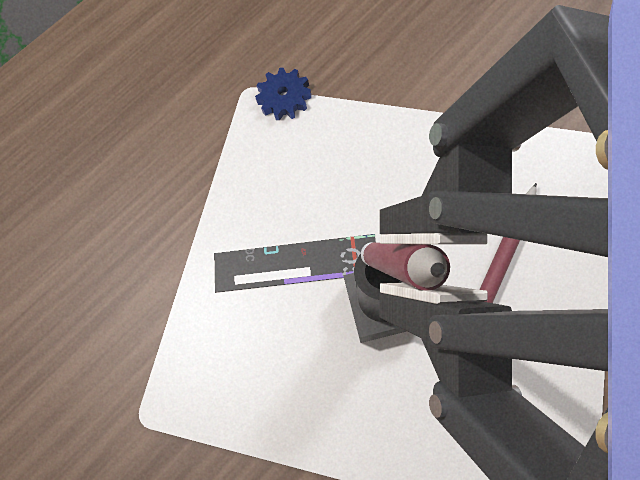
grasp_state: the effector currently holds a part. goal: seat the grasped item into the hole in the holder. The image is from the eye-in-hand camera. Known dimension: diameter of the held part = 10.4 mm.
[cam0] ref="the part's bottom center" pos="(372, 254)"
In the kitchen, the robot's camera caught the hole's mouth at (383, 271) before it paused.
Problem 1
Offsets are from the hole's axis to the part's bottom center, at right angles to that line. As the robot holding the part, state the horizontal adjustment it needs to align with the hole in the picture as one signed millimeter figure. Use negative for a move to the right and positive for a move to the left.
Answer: -5.1 mm
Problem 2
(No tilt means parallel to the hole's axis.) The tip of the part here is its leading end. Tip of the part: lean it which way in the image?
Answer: Right
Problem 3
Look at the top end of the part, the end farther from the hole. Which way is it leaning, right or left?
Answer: Right
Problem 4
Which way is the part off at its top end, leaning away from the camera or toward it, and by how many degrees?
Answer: Toward the camera, 19.1°
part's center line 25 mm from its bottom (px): (379, 255)
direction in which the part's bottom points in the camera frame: [-0.01, 0.00, 1.00]
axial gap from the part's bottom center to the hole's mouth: 28.0 mm
